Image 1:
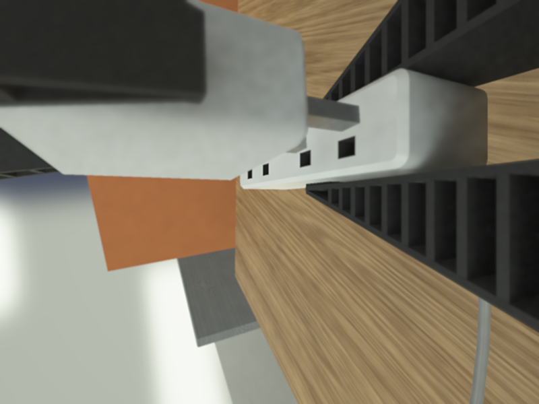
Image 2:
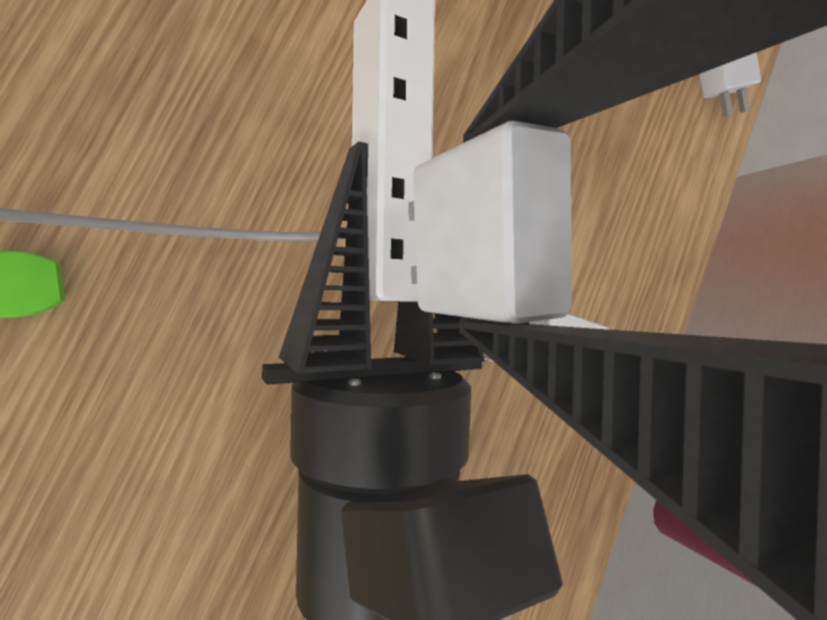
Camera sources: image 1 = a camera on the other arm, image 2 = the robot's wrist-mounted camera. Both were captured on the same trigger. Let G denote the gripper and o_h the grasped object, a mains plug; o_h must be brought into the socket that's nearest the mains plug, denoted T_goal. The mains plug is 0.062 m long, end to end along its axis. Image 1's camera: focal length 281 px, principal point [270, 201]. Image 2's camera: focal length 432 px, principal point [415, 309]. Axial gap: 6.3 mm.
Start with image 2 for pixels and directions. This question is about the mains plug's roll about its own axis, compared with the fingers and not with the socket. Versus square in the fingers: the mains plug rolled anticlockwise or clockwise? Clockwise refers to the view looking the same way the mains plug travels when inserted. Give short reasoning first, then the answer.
Across its leading end, its midline runs from [412, 202] to [415, 283]
Square in the fingers, that would run from [415, 203] to [412, 283]
So it's rolled about 5° anticlockwise
Answer: Anticlockwise
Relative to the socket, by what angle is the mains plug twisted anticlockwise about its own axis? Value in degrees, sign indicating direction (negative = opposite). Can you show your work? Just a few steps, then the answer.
Across its leading end, its midline runs from [412, 202] to [415, 283]
Matched to the socket, that would run from [415, 203] to [412, 283]
So it's rolled about 5° anticlockwise
Answer: 5
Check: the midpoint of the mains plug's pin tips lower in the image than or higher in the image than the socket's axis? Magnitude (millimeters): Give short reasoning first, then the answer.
Leading end at [414, 243], socket at [397, 218]
Gap along the axis ≈ 6.3 mm
Pushed straight in, it lands at [406, 245]
Its miss has a component of 28.1 px toward the bottom of the picture
Scale that way ≈ 2.78 px/mm
Offset = 28.1 / 2.78 = 10.1 mm
Answer: Lower, 10.1 mm
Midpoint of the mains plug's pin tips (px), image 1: [323, 133]
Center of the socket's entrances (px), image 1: [323, 154]
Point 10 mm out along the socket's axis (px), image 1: [294, 151]
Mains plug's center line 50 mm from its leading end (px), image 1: [111, 106]
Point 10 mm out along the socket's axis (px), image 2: [410, 214]
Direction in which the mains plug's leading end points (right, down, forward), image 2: [-0.47, -0.06, 0.88]
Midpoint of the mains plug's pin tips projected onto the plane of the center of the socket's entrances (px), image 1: [342, 135]
